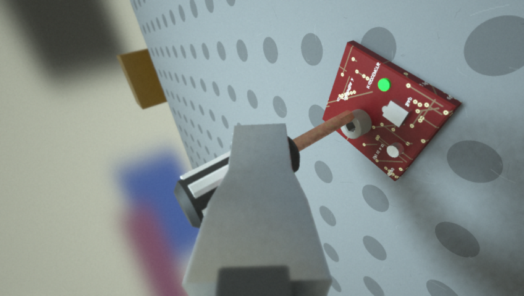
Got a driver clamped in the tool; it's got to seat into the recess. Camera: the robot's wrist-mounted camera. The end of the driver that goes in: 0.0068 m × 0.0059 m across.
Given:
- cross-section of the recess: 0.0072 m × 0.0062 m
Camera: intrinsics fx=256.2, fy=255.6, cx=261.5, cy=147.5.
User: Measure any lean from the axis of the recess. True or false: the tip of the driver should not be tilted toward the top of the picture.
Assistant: True
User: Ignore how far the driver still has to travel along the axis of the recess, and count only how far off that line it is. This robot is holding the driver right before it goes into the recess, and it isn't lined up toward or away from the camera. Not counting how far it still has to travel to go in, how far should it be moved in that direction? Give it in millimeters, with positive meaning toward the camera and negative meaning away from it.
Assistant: -5 mm
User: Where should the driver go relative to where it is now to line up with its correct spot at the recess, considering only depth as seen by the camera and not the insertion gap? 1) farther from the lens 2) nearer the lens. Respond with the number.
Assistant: 1
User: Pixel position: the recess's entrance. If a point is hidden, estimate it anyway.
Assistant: (349, 127)
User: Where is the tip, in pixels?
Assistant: (349, 115)
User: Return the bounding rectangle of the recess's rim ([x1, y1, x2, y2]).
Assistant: [344, 121, 354, 132]
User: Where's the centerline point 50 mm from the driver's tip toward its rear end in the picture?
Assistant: (279, 155)
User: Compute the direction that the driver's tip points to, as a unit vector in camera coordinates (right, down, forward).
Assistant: [0.81, -0.43, 0.40]
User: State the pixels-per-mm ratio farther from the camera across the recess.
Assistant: 1.3
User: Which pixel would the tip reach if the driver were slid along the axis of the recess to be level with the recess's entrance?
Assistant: (350, 115)
